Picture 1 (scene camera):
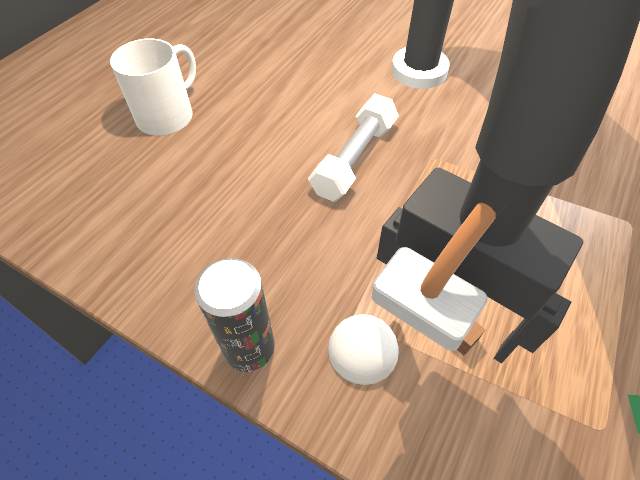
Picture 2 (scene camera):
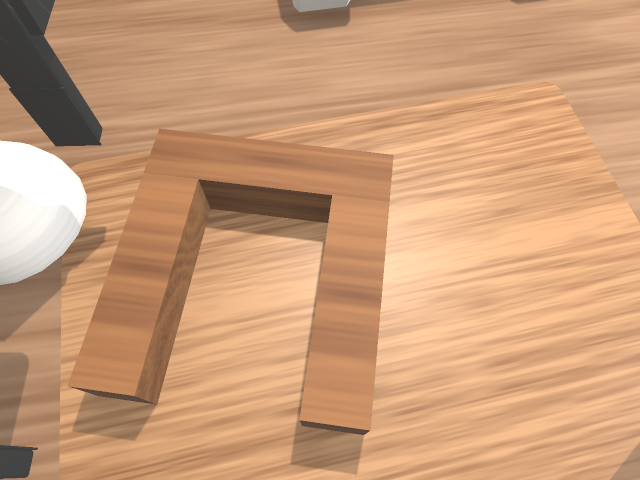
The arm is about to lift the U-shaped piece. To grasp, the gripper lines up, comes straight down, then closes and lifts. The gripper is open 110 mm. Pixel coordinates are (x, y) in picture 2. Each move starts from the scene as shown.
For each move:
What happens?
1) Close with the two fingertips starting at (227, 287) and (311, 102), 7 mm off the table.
It's held firmly, and lifts cleanly.
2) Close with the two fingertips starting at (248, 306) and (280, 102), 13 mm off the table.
It's held firmly, and lifts cleanly.
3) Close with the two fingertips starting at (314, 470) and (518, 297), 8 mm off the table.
A finger catches its edge, and pushes it aside.
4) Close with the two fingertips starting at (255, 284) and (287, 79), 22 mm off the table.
It's held firmly, and lifts cleanly.
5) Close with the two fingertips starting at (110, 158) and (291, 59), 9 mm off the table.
The fingers miss it, and close on air.
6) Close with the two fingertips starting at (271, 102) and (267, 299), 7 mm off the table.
It's held firmly, and lifts cleanly.
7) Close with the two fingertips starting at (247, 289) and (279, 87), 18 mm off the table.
It's held firmly, and lifts cleanly.
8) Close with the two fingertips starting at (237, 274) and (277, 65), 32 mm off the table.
The fingers miss it, and close on air.
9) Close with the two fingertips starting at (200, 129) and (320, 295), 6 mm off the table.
A finger hits the U-shaped piece on the way in.
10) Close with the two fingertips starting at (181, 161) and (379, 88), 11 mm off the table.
A finger hits the U-shaped piece on the way in.
